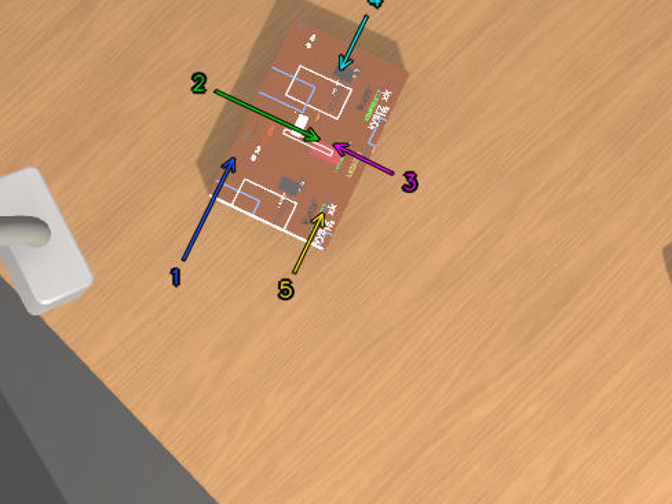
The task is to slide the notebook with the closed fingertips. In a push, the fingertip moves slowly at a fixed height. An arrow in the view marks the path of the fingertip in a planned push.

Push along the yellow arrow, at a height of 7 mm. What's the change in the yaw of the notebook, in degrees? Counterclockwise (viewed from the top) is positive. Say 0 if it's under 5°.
8
